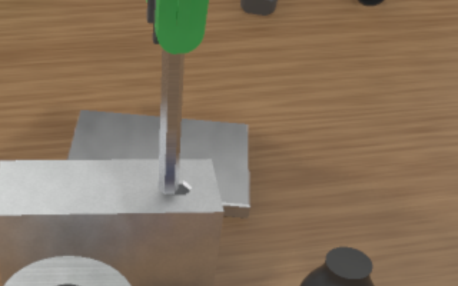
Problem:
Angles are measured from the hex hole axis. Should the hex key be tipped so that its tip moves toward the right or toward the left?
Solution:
Its tip should move toward the left.
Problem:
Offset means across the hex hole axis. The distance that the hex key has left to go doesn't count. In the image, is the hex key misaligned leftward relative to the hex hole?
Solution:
Yes
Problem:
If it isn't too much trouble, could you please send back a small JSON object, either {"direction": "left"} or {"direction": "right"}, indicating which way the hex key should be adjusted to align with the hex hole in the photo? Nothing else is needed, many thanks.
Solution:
{"direction": "right"}
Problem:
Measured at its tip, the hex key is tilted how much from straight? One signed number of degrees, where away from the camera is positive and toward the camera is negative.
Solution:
-5°
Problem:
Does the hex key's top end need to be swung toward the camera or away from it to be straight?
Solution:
The top end needs to be swung toward the camera.
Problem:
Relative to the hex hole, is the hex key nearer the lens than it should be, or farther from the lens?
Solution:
Nearer
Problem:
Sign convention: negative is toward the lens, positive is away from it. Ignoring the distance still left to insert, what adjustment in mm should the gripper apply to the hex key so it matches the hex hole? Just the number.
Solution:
2.7
